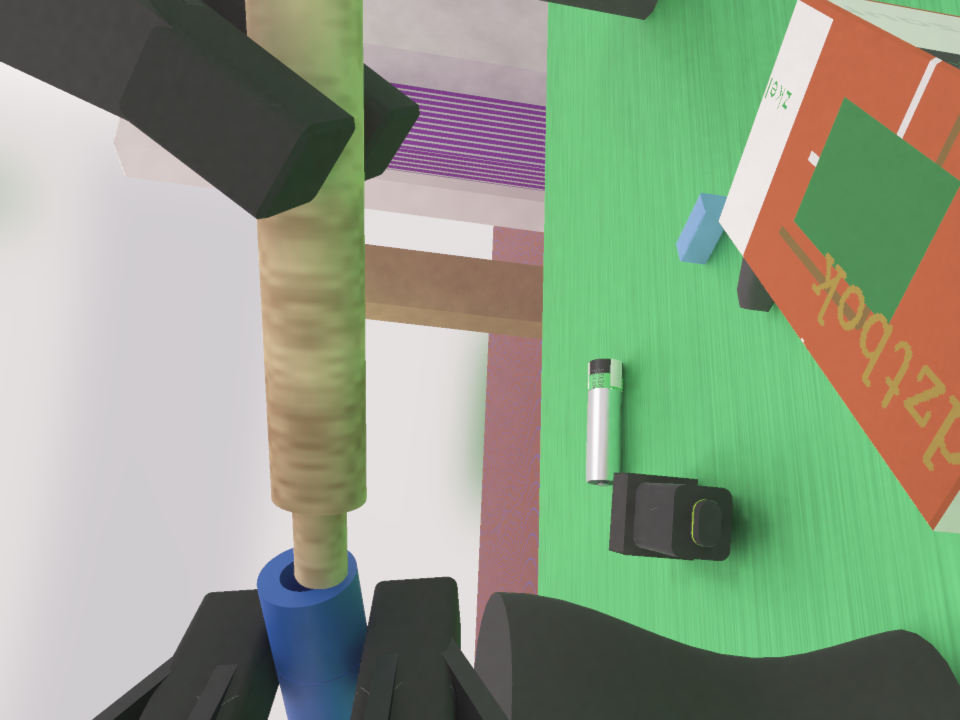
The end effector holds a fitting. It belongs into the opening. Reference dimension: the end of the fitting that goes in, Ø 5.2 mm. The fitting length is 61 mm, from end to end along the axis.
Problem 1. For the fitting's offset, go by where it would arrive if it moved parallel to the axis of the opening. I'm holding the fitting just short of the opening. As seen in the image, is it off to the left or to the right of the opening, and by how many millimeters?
To the right, 1.4 mm
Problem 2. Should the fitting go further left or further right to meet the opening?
left
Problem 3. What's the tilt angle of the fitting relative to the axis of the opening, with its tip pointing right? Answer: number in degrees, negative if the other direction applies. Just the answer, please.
-8
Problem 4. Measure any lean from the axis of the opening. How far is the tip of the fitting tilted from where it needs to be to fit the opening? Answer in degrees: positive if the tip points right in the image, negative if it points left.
-8°
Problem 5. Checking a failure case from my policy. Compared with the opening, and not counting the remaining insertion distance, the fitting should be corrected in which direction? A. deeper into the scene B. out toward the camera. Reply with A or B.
A
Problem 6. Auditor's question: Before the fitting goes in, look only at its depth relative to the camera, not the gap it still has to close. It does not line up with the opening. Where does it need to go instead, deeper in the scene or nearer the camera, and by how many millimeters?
Deeper in the scene, 1.3 mm
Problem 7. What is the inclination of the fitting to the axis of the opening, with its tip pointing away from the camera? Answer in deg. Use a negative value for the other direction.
-2
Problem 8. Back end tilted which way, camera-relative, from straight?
Away from the camera.
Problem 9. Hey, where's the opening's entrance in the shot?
(307, 573)
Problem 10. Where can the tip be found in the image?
(321, 574)
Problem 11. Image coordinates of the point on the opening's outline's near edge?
(310, 590)
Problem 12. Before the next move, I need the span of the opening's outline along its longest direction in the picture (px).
57 px
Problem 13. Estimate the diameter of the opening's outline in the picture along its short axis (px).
33 px
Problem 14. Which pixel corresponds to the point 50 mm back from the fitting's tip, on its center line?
(305, 38)
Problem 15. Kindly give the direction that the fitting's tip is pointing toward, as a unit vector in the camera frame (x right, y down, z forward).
[-0.04, 0.94, 0.35]
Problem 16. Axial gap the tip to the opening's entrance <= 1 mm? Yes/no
yes
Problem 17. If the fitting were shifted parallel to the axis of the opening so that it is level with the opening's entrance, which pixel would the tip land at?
(322, 578)
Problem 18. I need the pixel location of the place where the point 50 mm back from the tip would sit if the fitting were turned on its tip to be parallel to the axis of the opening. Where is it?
(220, 41)
